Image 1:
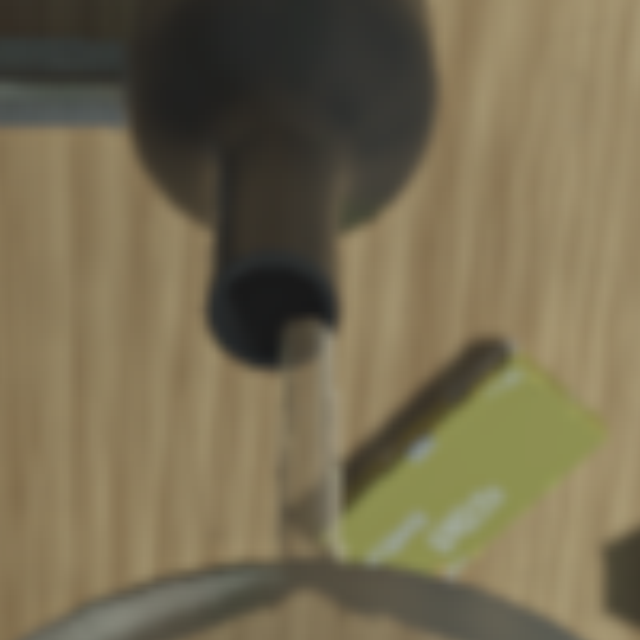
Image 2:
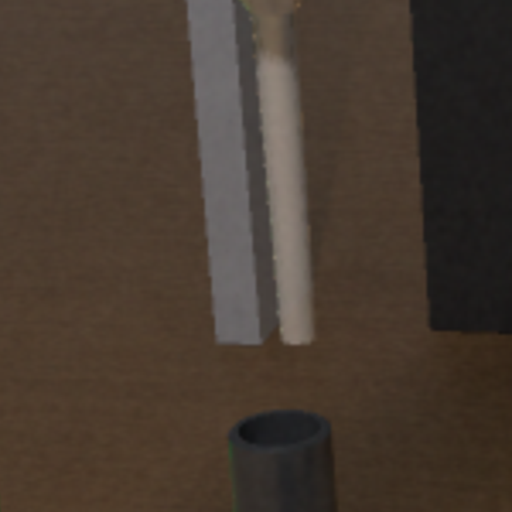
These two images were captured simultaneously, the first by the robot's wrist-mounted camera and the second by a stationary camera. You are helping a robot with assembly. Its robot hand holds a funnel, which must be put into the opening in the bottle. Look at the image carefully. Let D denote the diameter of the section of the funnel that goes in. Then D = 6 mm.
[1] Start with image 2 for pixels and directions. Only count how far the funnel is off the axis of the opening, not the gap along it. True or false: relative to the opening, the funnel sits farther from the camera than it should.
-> False

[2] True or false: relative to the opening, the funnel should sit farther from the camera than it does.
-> True

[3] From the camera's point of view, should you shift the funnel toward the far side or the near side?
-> The far side

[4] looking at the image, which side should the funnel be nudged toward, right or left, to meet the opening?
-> left

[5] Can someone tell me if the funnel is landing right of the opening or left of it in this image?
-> It's landing right of it.

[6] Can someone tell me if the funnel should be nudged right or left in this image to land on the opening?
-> It should be nudged left.
